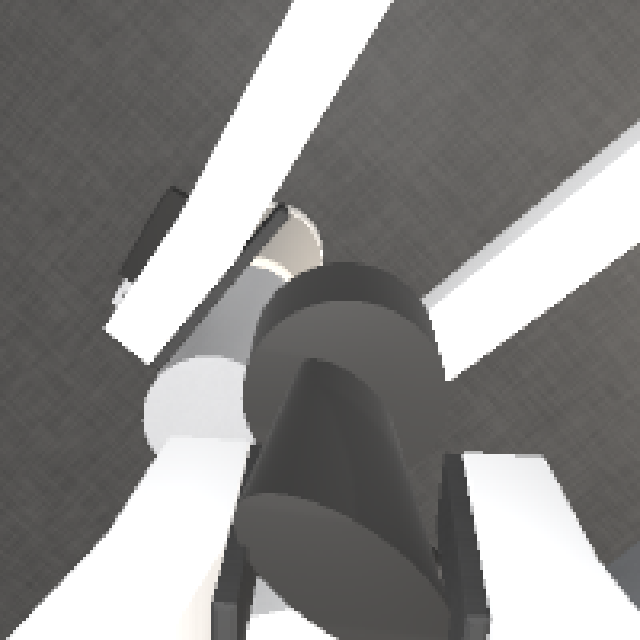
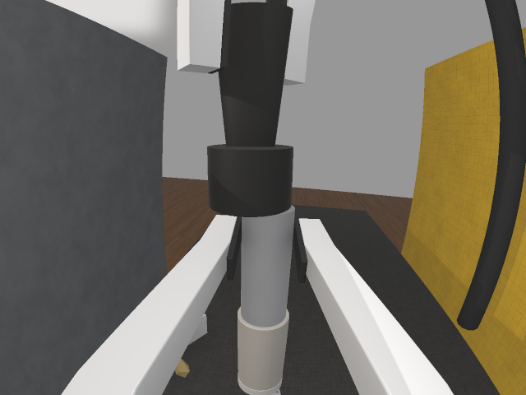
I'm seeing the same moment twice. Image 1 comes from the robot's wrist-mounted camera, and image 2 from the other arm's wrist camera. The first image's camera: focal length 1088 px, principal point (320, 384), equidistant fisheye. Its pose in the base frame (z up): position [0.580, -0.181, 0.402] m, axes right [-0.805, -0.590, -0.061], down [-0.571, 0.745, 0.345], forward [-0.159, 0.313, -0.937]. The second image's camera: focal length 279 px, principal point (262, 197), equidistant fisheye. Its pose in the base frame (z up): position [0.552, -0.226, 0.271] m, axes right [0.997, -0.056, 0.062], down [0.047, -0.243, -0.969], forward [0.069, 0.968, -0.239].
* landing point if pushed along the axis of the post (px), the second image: (249, 226)

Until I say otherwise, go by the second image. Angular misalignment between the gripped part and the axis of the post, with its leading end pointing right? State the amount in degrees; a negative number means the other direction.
1

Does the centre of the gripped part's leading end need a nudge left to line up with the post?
no

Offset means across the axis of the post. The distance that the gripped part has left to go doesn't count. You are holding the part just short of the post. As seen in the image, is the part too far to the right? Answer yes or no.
No

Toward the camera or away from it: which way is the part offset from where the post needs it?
Toward

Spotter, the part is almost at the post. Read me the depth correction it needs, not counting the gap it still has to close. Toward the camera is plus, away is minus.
-25.9 mm
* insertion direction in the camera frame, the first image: [0.04, -0.36, 0.93]
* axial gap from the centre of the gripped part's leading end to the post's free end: 7.9 mm
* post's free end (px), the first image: (211, 422)
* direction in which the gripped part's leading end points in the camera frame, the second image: [-0.01, 0.97, 0.25]
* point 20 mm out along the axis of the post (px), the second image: (270, 160)
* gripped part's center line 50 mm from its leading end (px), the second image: (251, 53)
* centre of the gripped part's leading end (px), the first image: (344, 350)
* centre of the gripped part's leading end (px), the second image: (250, 204)
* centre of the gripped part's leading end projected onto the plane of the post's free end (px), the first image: (345, 334)
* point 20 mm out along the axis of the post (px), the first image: (193, 475)

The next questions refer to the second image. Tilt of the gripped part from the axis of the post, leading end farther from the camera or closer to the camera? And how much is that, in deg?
farther, 1°
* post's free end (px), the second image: (268, 206)
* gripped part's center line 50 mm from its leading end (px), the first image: (347, 505)

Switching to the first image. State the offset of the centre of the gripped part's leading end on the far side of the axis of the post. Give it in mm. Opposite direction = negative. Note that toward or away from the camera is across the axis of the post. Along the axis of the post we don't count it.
-20.0
